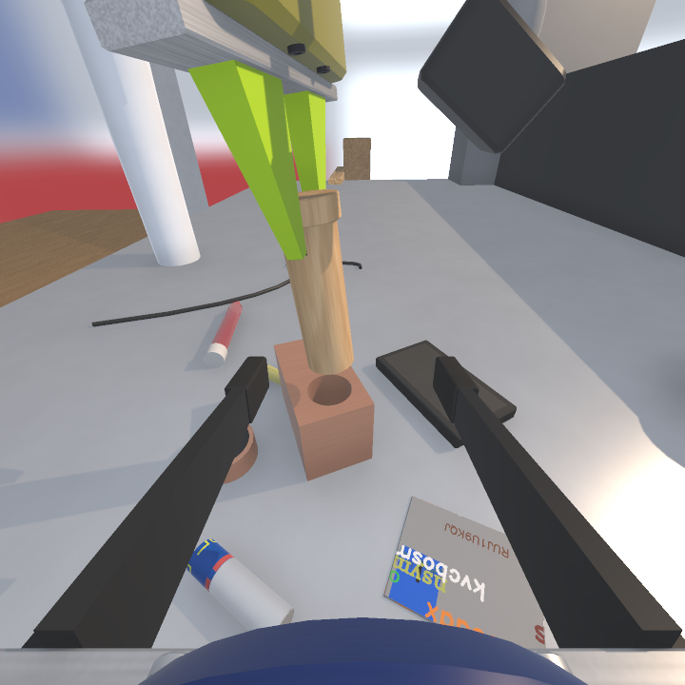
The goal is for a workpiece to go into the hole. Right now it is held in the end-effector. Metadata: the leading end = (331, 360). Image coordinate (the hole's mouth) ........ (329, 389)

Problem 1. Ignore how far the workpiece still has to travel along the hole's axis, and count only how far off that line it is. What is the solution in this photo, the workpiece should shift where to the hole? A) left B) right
A
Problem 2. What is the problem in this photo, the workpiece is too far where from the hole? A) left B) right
B
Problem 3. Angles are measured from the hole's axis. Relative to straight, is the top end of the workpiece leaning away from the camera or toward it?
It leans 3 degrees away from the camera.
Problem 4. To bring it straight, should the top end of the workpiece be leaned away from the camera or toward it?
Lean it 3 degrees toward the camera.
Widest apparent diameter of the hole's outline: 45 px
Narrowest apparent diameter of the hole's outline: 31 px
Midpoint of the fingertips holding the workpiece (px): (309, 244)
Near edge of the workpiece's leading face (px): (331, 374)
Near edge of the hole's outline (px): (330, 405)
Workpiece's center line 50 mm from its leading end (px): (315, 269)
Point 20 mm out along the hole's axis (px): (327, 361)
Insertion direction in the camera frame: [0.02, 0.83, 0.55]
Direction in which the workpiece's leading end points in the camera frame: [0.11, 0.85, 0.52]
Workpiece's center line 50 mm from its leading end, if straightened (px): (325, 270)
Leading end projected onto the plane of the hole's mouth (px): (332, 389)
